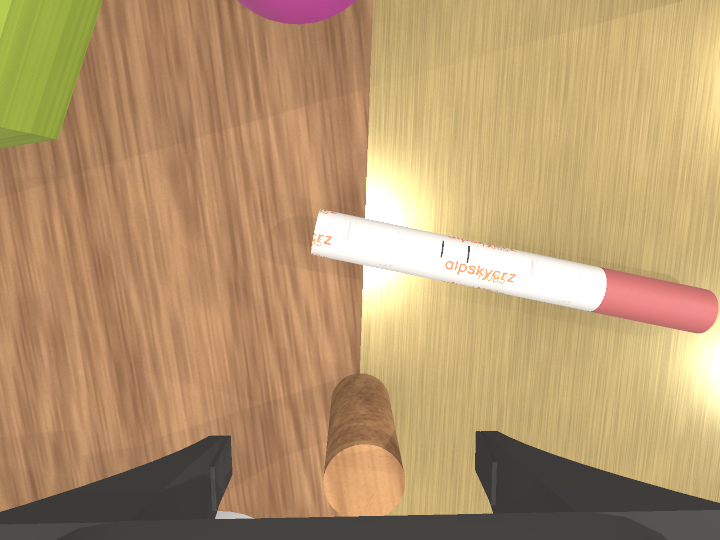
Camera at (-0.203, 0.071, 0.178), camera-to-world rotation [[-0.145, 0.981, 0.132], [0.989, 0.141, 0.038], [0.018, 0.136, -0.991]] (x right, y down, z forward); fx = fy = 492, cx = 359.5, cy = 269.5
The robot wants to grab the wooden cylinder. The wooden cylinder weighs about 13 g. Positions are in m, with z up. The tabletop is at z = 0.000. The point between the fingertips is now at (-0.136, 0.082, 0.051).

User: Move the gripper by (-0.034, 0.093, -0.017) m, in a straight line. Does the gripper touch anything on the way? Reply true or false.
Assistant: true

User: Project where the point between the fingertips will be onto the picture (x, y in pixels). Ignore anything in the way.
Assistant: (668, 361)
